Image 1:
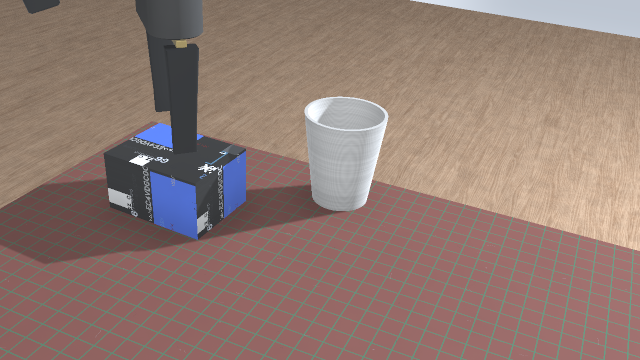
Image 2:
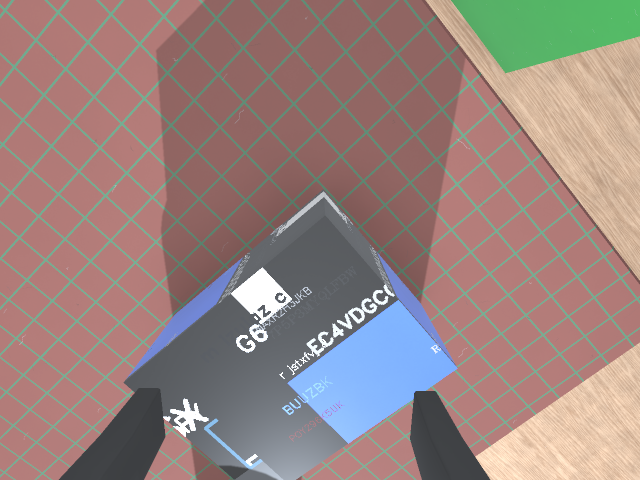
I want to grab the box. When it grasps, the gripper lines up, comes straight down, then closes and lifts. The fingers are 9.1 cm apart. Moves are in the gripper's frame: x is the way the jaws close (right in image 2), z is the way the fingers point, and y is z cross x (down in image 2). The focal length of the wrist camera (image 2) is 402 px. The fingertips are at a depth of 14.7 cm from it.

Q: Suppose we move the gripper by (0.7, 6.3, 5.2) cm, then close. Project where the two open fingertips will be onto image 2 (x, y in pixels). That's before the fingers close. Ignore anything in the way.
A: (222, 446) and (393, 447)

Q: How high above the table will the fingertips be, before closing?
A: 3.6 cm

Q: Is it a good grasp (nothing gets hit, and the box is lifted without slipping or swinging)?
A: No.

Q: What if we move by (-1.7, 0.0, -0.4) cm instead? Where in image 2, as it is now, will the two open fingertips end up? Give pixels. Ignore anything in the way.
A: (112, 420) and (367, 423)

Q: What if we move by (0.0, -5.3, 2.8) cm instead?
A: (177, 250) and (406, 253)
